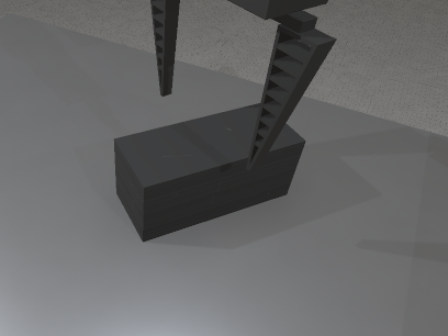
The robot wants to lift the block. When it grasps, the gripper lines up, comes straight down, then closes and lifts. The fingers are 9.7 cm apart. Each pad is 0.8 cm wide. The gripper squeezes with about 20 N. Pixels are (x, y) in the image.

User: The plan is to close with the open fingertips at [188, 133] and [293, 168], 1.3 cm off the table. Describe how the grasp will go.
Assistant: It slips out as the fingers close.
